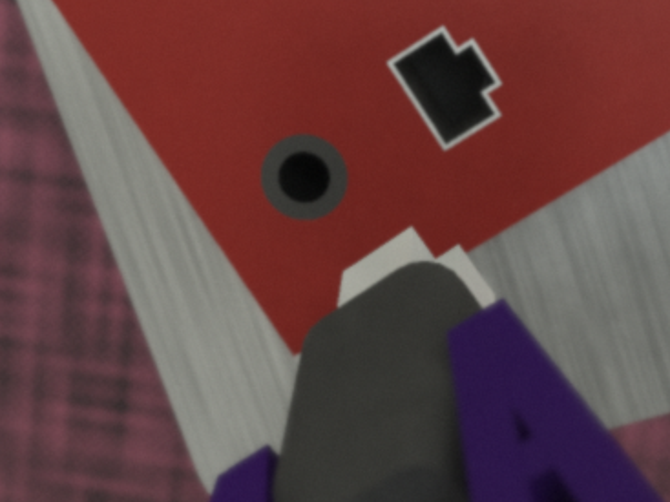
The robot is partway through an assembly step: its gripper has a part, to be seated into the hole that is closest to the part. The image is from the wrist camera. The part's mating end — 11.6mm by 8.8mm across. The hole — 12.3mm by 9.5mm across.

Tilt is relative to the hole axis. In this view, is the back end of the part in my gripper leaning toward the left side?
No

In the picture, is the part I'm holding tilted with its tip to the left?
Yes

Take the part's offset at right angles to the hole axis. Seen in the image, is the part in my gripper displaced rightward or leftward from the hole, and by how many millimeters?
Rightward, 3.0 mm

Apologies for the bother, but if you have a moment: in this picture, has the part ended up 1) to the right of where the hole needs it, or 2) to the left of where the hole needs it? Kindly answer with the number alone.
1

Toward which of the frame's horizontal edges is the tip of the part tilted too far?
Toward the top edge

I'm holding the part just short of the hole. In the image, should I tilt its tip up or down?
Down

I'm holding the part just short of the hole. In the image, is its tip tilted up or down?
Up

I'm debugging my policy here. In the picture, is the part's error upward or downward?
Downward

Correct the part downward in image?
No
